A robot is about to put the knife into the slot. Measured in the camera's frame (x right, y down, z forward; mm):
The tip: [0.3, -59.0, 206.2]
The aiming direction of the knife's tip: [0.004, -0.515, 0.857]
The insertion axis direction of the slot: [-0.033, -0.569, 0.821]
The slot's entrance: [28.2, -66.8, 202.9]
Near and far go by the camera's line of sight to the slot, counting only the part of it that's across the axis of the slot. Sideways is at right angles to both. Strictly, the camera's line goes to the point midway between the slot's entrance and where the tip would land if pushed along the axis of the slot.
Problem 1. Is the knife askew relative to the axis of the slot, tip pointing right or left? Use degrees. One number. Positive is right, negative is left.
+0.9
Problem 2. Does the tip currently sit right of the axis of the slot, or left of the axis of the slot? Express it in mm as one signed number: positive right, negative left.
-29
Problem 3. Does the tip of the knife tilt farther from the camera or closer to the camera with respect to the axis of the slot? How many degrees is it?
4.2° farther
